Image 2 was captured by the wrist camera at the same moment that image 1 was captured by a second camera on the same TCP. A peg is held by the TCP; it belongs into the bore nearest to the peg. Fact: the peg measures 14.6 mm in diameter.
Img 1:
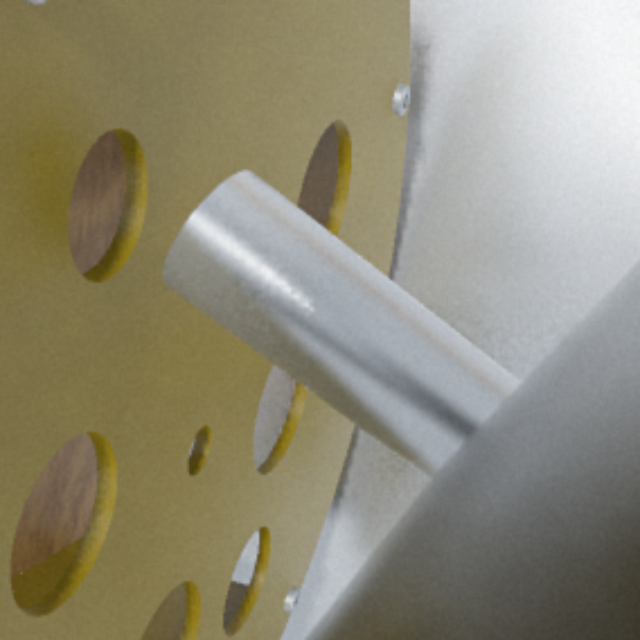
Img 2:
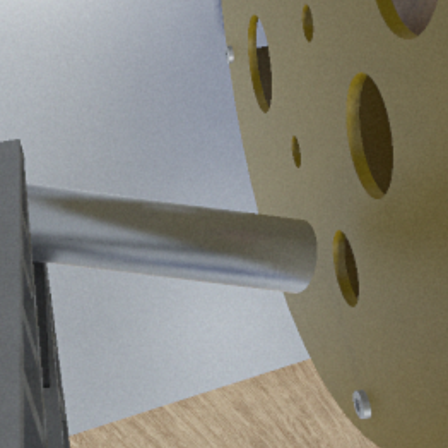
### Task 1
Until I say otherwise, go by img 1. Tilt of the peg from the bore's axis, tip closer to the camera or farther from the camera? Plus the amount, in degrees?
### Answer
closer, 4 degrees
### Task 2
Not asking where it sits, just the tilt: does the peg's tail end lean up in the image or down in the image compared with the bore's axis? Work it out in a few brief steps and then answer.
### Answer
Tip at [210, 229]
20 mm back along its center line: [376, 355]
If it were straight, that would be at [403, 294]
The difference has a component of 66.7 px down in the image
At about 9.5 px/mm, that's 66.7 / 9.5 = 7.0 mm
Its tail end leans asin(7.0 / 20) = 20° that way, so its tip points up in the image
Answer: down
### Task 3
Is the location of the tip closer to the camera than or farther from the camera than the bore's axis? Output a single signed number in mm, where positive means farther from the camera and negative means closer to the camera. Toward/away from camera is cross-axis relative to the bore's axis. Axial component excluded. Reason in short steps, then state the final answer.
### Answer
Img 1: tip at [210, 229], bore at [110, 207]
Img 2: tip at [297, 256], bore at [345, 268]
Let g be the gap along the axis, d the offset away from img 1's camera, and s the offset downward in img 1
s ≈ -1.1 mm
In img 1 it looks 8.8 mm out along the axis: 0.91 g + 0.42 d = 8.8
In img 2 it looks -3.5 mm across the axis (down is positive): -0.88 d - 0.47 s = -3.5
Solving: g = 7.6 mm, d = 4.6 mm
Answer: +4.6
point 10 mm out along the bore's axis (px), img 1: [215, 242]
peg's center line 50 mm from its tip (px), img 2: [51, 224]
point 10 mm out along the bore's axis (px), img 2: [291, 275]
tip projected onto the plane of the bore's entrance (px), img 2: [337, 251]
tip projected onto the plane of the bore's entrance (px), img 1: [133, 203]
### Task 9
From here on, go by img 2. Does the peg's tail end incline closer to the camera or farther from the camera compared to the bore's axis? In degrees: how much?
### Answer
closer, 16 degrees
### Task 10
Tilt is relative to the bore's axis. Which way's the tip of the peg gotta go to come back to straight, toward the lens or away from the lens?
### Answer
Toward
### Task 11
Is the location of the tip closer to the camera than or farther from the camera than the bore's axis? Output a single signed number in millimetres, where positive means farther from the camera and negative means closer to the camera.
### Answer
+3.1
